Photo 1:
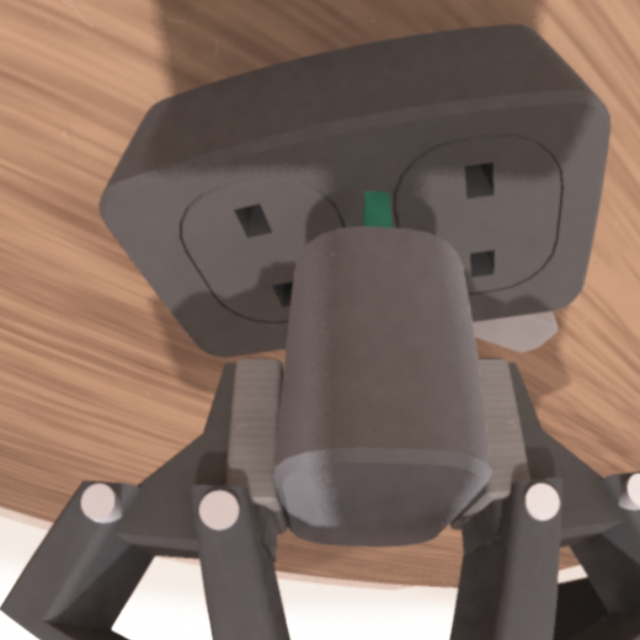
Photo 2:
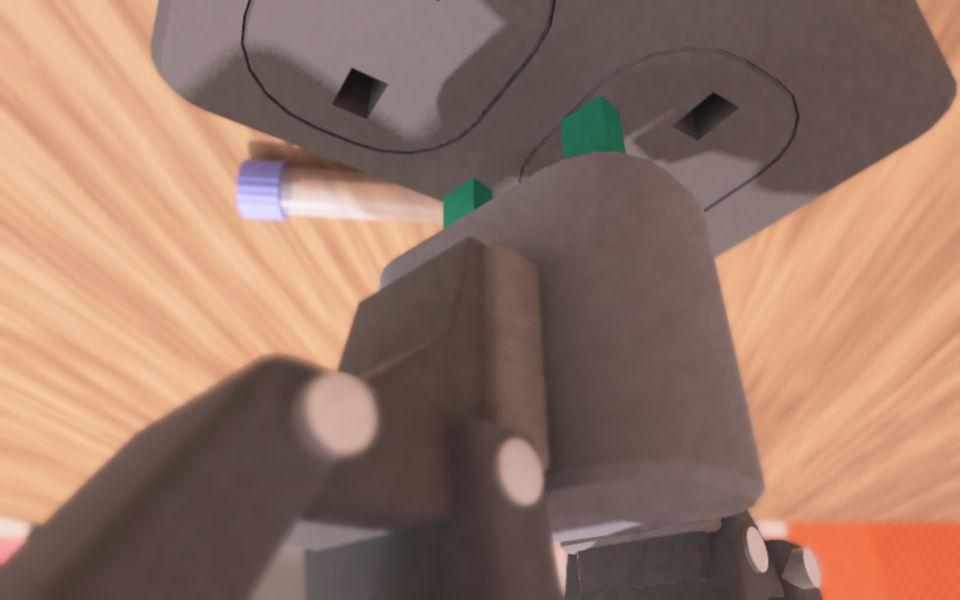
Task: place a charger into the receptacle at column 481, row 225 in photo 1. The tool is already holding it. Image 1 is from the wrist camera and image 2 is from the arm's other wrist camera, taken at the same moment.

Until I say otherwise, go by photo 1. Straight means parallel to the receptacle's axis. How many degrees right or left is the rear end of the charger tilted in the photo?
2° left.

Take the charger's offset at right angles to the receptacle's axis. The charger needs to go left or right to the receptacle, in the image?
Right

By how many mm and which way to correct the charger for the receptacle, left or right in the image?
21.7 mm right

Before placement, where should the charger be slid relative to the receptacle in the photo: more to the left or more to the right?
It should be slid more to the right.

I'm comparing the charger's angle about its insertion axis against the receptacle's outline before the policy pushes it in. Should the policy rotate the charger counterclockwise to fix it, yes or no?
Yes.
